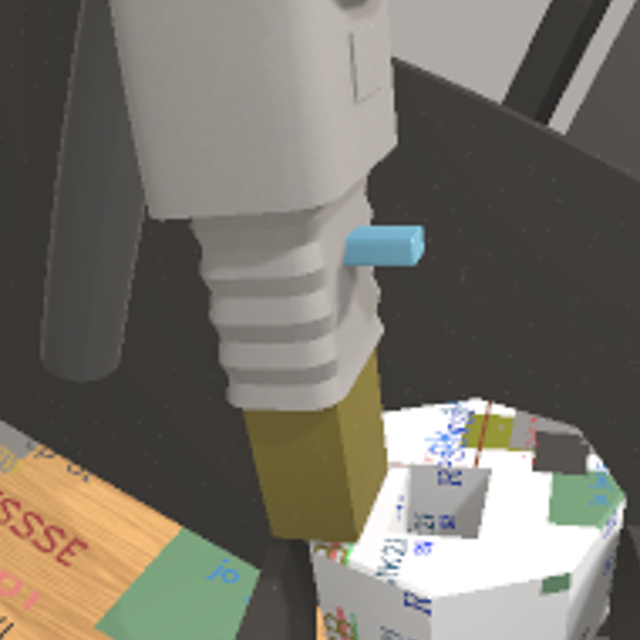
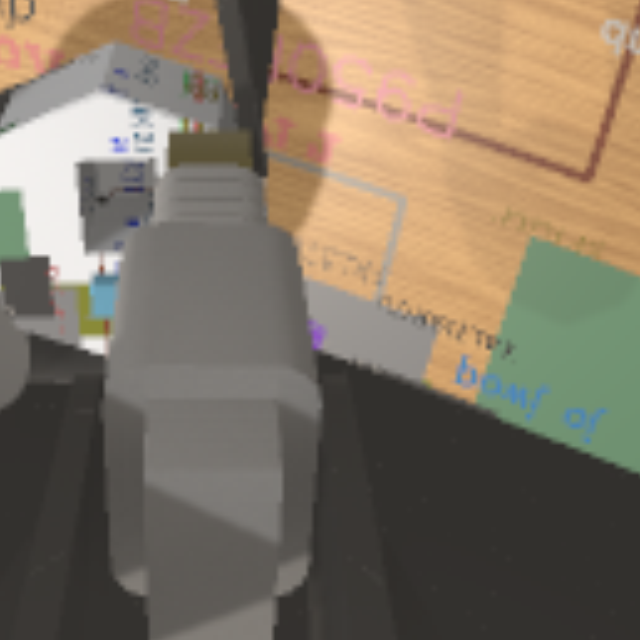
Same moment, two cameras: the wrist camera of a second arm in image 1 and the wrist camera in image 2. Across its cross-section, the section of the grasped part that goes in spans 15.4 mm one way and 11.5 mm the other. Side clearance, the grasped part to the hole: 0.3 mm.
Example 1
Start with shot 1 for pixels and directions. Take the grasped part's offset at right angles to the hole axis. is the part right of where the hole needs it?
no
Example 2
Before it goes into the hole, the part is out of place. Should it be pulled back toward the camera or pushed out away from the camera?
Pushed out
